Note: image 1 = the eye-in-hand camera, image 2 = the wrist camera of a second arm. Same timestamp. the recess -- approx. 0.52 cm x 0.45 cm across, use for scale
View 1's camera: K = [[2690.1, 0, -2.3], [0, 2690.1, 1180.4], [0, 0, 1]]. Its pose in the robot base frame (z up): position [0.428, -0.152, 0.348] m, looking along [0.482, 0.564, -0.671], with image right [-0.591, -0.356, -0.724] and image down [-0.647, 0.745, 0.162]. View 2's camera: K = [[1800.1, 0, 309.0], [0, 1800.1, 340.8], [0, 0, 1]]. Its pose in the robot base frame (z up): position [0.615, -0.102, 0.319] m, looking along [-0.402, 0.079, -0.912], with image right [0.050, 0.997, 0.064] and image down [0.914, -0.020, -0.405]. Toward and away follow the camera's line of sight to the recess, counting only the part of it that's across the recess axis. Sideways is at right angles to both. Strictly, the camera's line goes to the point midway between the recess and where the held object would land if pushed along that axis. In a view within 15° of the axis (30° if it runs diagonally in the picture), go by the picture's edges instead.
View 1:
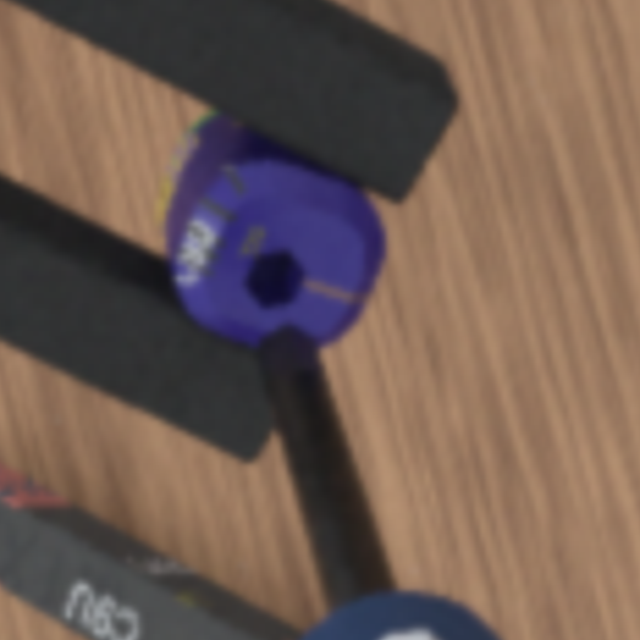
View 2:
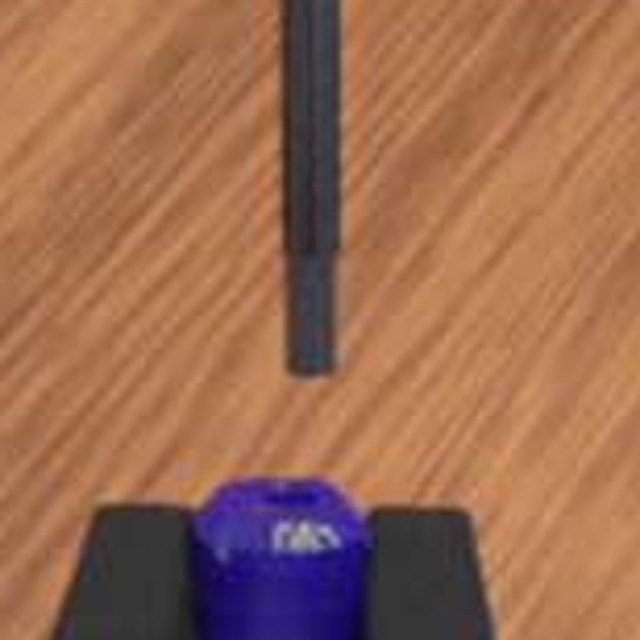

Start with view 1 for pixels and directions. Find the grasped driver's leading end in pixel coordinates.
[286, 351]
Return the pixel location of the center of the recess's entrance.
[274, 279]
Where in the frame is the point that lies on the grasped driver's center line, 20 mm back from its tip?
[317, 453]
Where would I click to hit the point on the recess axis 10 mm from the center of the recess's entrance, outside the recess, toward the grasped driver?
[293, 325]
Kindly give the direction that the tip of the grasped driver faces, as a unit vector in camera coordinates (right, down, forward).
[-0.03, -0.61, 0.79]
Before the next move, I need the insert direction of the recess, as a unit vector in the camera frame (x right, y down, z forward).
[-0.06, -0.62, 0.78]
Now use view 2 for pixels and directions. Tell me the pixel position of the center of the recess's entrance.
[291, 498]
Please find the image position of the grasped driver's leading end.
[311, 371]
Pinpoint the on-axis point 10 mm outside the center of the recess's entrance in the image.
[290, 382]
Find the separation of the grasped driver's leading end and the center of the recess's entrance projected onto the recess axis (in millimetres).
10.9
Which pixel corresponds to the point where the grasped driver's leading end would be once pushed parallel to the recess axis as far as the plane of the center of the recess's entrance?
[311, 498]
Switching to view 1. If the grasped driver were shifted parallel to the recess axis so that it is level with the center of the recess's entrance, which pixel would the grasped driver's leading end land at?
[266, 299]
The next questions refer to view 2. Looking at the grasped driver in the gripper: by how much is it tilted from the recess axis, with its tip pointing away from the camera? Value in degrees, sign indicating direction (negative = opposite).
+2.0
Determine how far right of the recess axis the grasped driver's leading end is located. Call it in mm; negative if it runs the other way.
+1.7
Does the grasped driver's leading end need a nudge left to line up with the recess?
yes
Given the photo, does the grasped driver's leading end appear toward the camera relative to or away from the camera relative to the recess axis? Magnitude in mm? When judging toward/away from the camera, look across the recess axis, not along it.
0.2 mm away
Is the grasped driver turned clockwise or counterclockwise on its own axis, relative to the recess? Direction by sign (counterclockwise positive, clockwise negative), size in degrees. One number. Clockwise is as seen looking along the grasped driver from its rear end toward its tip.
+19.7
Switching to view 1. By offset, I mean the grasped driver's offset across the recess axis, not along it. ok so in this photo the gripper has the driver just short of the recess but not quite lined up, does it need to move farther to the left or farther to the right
farther to the right
